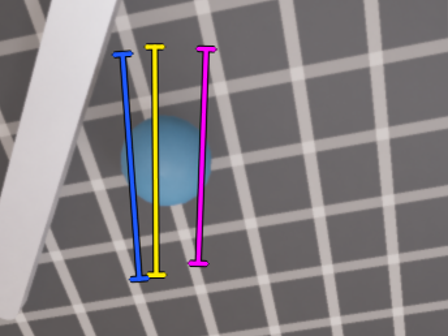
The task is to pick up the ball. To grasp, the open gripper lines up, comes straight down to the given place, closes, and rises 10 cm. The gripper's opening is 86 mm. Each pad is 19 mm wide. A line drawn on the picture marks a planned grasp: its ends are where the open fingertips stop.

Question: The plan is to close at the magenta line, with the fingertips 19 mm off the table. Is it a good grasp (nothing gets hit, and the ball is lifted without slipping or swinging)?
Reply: Yes
